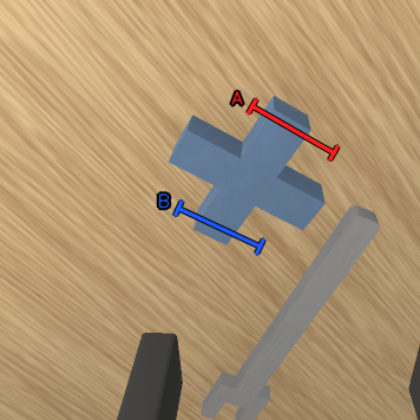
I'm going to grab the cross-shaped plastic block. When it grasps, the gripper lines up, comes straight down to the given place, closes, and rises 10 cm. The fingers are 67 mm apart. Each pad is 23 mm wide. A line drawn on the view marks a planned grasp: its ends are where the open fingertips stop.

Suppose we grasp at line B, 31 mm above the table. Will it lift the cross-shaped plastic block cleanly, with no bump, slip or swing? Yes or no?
No
